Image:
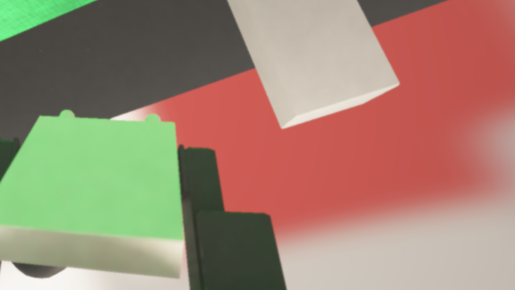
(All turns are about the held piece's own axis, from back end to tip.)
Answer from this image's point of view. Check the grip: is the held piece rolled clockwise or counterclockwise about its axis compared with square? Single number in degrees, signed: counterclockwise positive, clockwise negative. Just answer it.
4
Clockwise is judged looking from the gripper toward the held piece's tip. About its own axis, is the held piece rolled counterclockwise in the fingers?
Yes
